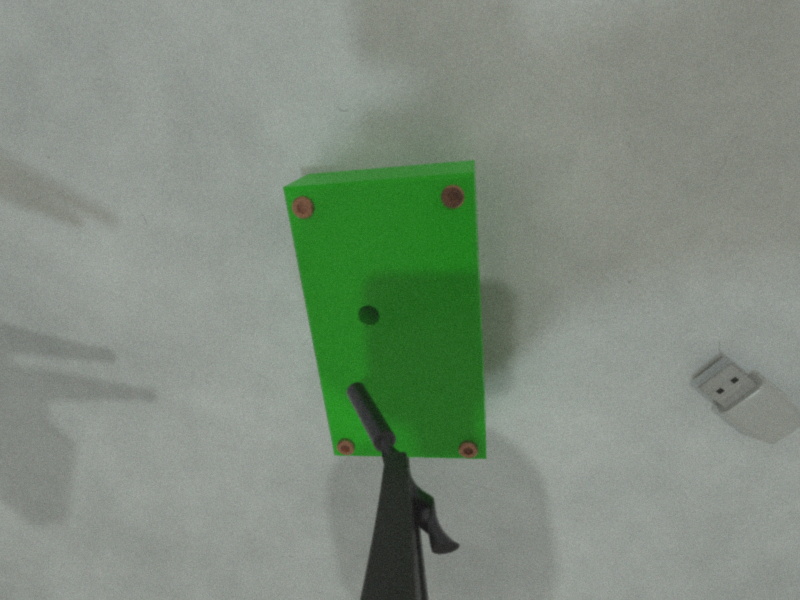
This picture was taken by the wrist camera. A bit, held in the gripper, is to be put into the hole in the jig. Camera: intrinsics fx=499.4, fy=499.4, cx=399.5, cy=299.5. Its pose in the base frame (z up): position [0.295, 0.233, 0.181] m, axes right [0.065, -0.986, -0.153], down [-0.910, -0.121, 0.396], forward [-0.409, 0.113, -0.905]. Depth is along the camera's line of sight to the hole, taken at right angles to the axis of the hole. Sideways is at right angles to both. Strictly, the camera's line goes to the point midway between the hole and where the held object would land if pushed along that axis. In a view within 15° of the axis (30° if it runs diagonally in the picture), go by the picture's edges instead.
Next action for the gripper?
Swing the bit's tail end 24 degrees to the left and 17 degrees away from the viewer, pivoting on its leading end. Shift the bit 5 mm to the left and 11 mm toward the viewer. Then guide it straight in.
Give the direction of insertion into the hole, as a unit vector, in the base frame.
[0.00, 0.00, -1.00]
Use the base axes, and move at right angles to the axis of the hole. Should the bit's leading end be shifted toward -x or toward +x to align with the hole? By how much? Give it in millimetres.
12 mm +x
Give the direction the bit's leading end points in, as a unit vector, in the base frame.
[-0.13, 0.47, -0.88]
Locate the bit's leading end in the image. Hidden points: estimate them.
[355, 390]
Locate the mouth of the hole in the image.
[368, 315]
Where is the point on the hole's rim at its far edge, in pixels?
[364, 324]
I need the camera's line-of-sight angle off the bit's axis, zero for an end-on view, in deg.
31
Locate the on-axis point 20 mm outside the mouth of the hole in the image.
[352, 348]
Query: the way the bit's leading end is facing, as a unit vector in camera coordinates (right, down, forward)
[-0.34, -0.29, 0.90]
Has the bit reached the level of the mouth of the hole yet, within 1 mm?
no
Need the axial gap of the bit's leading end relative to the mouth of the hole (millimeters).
20
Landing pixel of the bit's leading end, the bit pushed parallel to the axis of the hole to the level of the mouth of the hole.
[371, 352]
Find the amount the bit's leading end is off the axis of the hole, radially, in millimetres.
12
